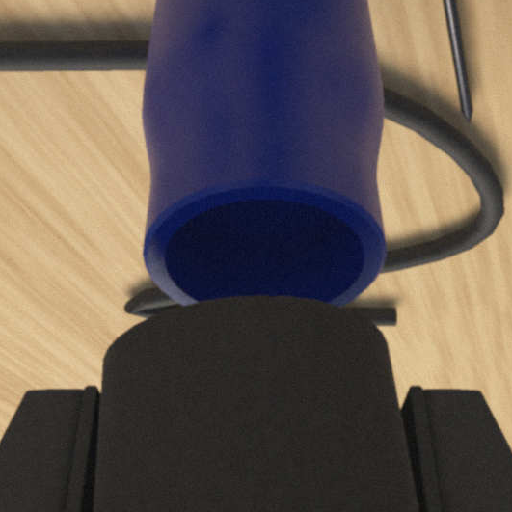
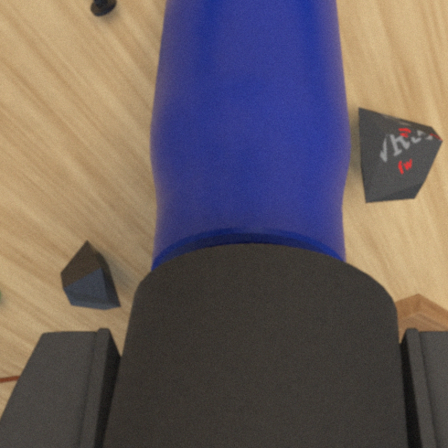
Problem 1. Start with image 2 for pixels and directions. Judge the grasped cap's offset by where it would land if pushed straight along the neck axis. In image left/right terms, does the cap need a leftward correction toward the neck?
Yes
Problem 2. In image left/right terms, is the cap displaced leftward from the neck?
No
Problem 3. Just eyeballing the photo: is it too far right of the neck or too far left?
It's too far right.
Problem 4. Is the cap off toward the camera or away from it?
toward
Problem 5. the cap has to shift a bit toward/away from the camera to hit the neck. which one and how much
away, 8 mm
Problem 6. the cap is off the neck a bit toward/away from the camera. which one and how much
toward, 8 mm
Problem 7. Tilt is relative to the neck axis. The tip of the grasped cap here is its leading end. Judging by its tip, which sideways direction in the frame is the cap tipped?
Right
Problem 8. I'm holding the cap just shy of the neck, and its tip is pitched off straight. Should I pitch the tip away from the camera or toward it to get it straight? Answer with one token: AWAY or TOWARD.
TOWARD
